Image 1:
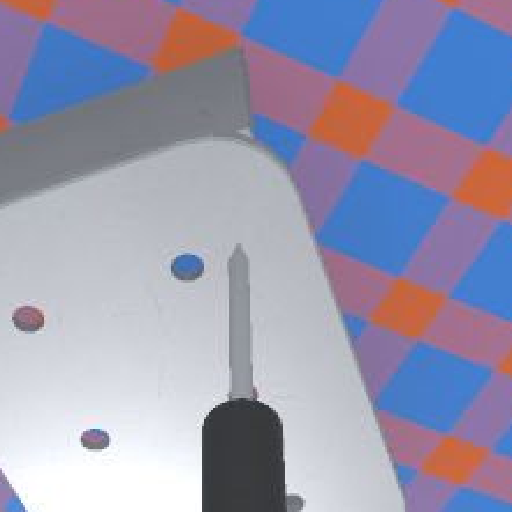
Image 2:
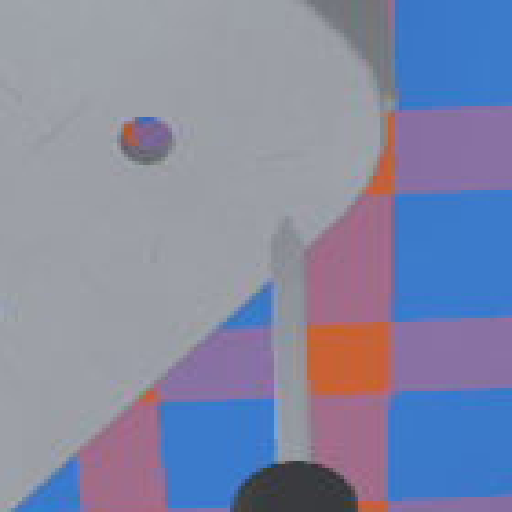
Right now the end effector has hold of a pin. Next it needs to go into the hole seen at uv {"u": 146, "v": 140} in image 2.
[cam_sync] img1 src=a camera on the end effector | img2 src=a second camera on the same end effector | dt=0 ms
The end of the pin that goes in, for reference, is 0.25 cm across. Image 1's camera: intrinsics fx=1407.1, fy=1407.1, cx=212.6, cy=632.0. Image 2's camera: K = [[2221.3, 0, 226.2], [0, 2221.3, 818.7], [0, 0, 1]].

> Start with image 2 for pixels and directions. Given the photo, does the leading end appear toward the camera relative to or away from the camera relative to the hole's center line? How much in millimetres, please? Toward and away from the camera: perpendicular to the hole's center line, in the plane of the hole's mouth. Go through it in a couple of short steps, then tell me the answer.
Image 2: leading end at [285, 216], hole at [146, 140]
Image 1: leading end at [238, 244], hole at [187, 267]
Let g be the gap along the axis, d the offset away from image 2's camera, and s the offset to the right in image 2
s ≈ 11.1 mm
In image 2 it looks 5.5 mm out along the axis: 0.55 g + 0.83 d - 0.04 s = 5.5
In image 1 it looks 6.5 mm across the axis (right is positive): 0.88 d + 0.47 s = 6.5
Solving: g = 8.6 mm, d = 1.5 mm
Final answer: Away, 1.5 mm
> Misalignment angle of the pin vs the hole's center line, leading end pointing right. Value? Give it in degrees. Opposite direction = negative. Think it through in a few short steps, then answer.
Leading end at [285, 216]
30 mm back along its center line: [293, 461]
If it were straight, that would be at [299, 470]
The difference has a component of 6.2 px left
At about 14.16 px/mm, that's 6.2 / 14.16 = 0.4 mm
Its tail end leans asin(0.4 / 30) = 1° that way, so its leading end points right
Final answer: +1
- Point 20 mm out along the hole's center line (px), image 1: [190, 361]
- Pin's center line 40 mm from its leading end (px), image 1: [242, 459]
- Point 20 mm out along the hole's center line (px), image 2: [144, 292]
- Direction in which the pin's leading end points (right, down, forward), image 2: [0.00, -0.75, 0.66]
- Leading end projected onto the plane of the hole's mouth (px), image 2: [282, 152]
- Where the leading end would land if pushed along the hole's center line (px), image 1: [235, 205]
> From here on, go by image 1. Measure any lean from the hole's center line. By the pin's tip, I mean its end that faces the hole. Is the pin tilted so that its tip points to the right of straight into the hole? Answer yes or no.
yes
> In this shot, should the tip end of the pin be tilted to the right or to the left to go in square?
It should be tilted to the left.
